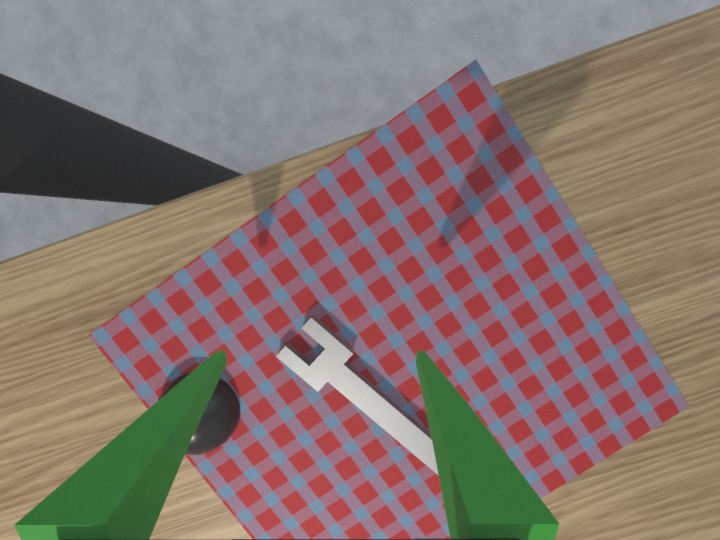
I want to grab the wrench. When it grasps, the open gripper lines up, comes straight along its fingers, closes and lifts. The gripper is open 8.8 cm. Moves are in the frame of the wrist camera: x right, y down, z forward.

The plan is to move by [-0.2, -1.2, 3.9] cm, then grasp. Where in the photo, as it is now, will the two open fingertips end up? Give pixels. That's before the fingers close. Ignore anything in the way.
[247, 319] and [403, 319]

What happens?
A finger catches its edge, and pushes it aside.

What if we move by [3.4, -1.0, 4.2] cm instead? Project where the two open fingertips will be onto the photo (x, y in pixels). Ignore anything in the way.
[310, 322] and [464, 322]

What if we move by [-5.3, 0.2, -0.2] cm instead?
[108, 360] and [300, 361]
